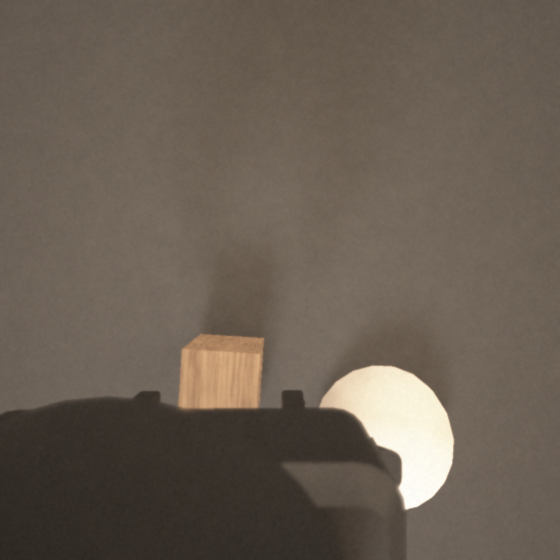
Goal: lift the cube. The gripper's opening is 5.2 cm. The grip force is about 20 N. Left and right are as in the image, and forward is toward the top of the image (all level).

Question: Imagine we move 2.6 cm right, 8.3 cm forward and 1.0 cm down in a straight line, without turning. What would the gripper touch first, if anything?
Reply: Nothing
